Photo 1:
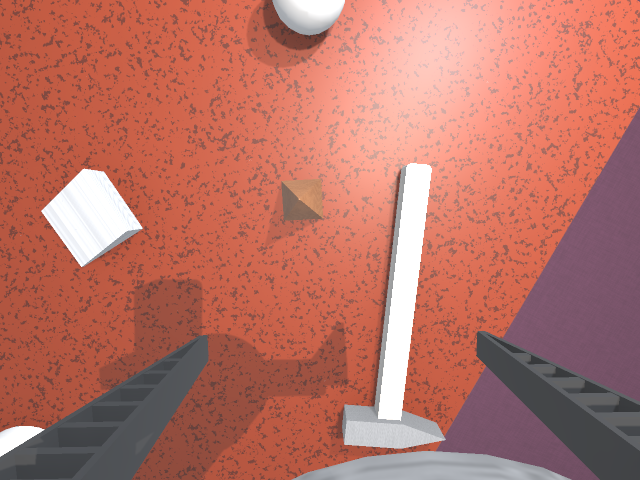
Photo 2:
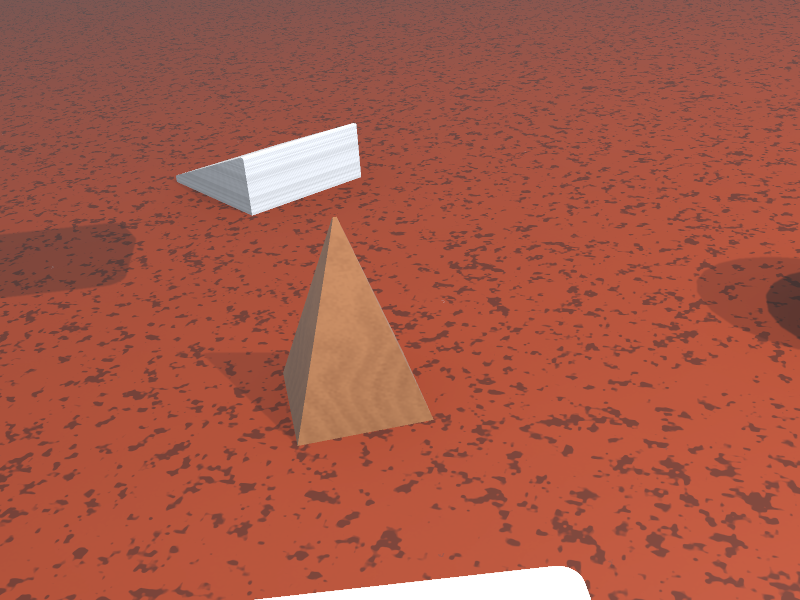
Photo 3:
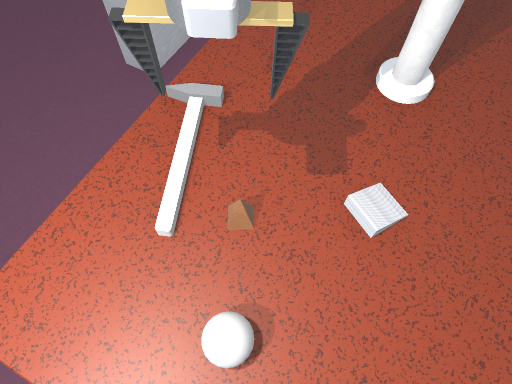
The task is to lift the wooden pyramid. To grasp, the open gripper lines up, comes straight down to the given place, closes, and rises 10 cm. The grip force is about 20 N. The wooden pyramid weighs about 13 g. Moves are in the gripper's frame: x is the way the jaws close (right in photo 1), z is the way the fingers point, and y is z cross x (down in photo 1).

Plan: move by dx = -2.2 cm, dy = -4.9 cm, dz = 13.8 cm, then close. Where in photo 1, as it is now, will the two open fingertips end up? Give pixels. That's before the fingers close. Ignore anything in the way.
[233, 212] and [366, 210]

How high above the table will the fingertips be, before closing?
3.0 cm

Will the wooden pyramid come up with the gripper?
Yes.
